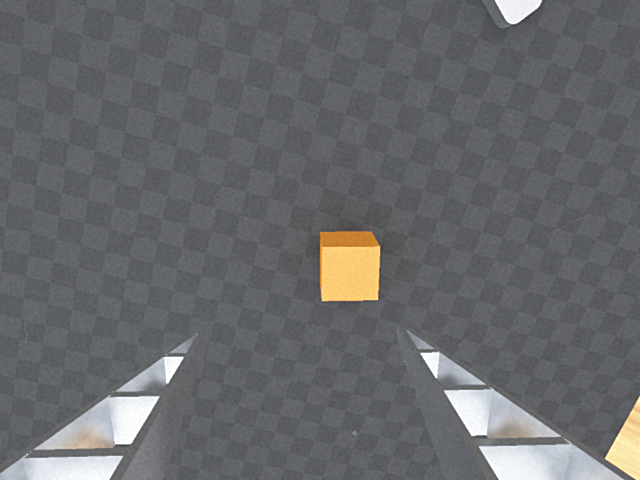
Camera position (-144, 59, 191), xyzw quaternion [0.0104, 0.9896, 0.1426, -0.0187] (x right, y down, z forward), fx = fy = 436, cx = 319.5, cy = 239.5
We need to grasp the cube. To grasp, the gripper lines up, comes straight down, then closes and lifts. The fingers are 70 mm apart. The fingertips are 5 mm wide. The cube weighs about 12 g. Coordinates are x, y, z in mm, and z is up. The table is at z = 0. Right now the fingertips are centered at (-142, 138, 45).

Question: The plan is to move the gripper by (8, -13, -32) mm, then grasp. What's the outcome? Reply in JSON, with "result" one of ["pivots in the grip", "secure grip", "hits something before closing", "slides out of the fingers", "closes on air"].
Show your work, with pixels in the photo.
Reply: Open fingertips: (201, 271) and (363, 269)
Their height above the table: 13 mm
Way in: a finger hits the cube at (366, 273).
Answer: {"result": "hits something before closing"}
